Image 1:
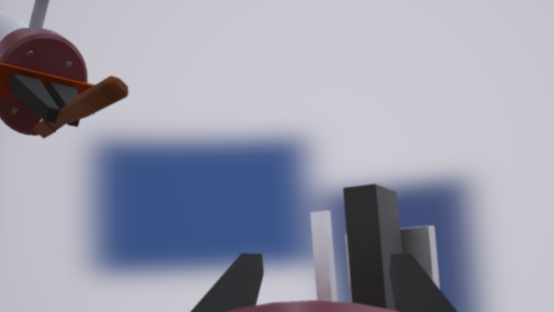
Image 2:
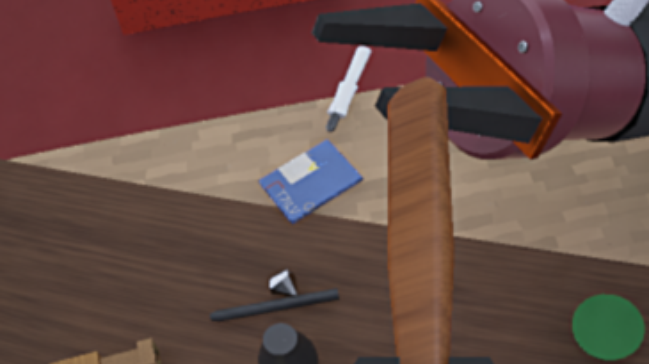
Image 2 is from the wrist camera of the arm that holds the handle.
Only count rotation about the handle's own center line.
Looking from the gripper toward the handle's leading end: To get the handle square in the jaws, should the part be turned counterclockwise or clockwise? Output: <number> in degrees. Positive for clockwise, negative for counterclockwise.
28.8
